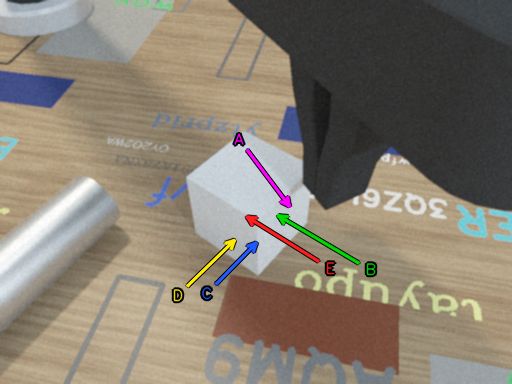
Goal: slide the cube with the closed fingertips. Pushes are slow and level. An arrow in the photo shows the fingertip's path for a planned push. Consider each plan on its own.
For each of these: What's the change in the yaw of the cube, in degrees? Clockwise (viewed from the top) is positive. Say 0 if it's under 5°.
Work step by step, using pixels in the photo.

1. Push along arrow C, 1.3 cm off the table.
Center of mass: (251, 201)
Path: (216, 283) to (256, 243)
Looking along the push, its line passes 1.5 cm right of the center of mass.
Pushing on the right turns it counterclockwise.
Answer: -17

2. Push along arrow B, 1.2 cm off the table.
Center of mass: (251, 201)
Path: (358, 262) to (278, 215)
Looking along the push, its line passes 0.7 cm right of the center of mass.
Pushing on the right turns it counterclockwise.
Answer: -14
